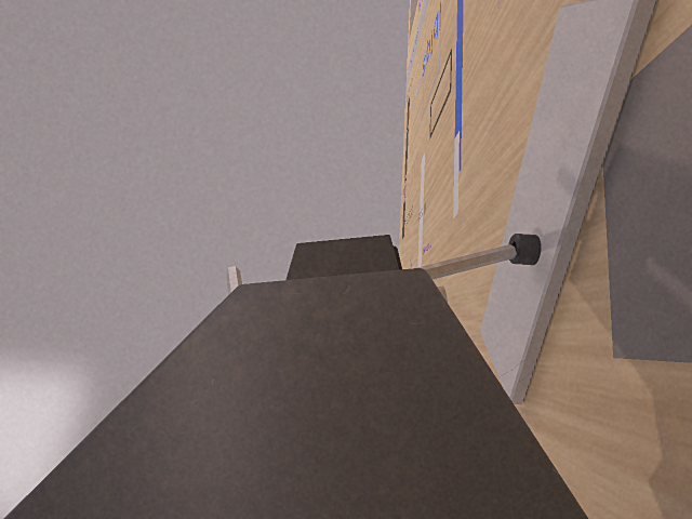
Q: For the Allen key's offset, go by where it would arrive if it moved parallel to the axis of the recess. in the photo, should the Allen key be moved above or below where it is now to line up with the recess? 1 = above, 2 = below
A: 1
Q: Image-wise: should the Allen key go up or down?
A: Up
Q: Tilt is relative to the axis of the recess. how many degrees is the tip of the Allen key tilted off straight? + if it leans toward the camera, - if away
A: -14°
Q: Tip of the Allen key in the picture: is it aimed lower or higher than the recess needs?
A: higher
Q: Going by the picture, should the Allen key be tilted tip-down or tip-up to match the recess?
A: tip-down
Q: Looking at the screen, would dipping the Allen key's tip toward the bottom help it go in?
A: Yes
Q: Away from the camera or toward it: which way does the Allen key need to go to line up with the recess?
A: away
